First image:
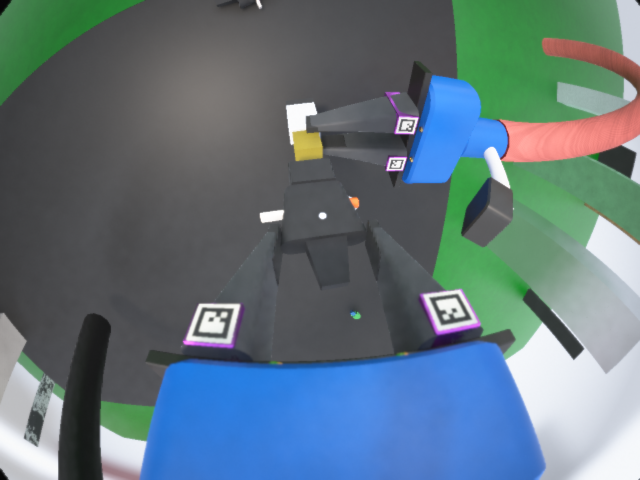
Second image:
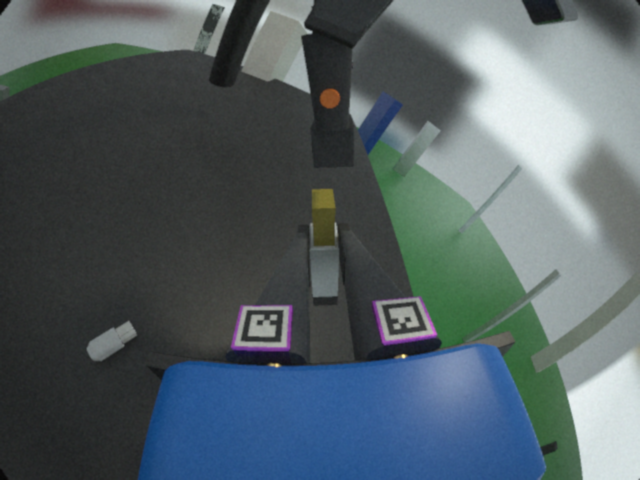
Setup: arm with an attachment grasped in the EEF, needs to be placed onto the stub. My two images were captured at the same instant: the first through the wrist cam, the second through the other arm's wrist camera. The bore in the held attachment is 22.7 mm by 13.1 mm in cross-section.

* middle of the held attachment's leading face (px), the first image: (308, 168)

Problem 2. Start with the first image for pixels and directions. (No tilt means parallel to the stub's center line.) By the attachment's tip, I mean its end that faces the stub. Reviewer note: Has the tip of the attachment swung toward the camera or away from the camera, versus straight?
The tip has swung 3° toward the camera.
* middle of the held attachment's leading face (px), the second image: (334, 156)
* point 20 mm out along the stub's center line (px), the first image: (312, 172)

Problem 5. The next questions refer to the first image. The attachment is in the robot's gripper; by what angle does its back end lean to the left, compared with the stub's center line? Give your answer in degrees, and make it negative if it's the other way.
-2

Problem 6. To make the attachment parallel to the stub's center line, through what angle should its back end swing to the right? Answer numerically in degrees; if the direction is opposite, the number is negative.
-2

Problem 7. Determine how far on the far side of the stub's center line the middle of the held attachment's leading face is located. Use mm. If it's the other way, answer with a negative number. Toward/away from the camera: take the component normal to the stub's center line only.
-6

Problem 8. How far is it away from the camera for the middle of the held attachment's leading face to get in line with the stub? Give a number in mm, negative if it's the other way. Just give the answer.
6
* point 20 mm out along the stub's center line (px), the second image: (322, 162)
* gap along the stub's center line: 22 mm
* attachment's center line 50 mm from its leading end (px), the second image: (329, 54)
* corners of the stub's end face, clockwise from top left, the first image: (294, 150), (322, 146), (322, 158), (295, 161)
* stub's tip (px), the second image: (322, 197)

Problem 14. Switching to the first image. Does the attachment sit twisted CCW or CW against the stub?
It sits twisted 5° CW.

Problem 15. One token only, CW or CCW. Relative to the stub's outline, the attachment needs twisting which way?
CCW
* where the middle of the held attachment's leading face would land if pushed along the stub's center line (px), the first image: (305, 148)

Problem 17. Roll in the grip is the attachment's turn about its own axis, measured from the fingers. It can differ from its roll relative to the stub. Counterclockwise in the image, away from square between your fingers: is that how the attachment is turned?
No

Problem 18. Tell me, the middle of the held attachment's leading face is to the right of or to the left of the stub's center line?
left
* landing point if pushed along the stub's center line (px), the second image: (333, 195)
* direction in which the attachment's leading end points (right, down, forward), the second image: [0.06, 0.76, 0.65]
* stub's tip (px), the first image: (308, 154)
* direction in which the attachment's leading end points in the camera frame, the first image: [-0.20, -0.88, 0.42]

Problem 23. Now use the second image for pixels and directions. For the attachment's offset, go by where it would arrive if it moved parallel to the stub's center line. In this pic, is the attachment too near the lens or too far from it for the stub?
Too far

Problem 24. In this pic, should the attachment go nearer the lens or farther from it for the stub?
Nearer
